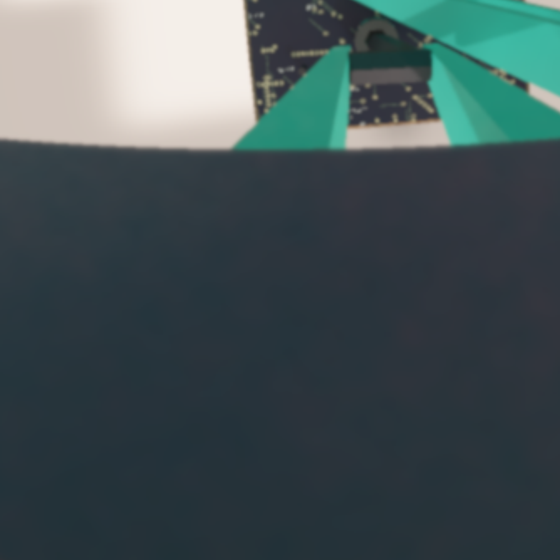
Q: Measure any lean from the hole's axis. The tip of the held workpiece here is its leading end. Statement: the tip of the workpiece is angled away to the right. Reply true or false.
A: false

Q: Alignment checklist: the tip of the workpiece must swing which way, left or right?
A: right

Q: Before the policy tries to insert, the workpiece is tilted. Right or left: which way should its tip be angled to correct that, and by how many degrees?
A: Right, 9 degrees
